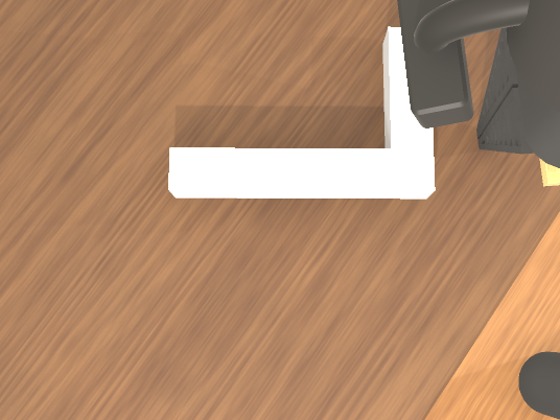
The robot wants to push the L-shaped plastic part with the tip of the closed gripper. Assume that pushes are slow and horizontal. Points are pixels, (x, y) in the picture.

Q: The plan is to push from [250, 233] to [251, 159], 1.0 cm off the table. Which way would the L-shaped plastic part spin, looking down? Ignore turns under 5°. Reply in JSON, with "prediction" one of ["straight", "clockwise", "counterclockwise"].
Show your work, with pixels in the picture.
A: In the picture, it goes mostly up.
The center of mass is at [337, 147].
The push's line passes left of the center of mass.
Pushing up, left of the center of mass, turns it clockwise.
Answer: {"prediction": "clockwise"}
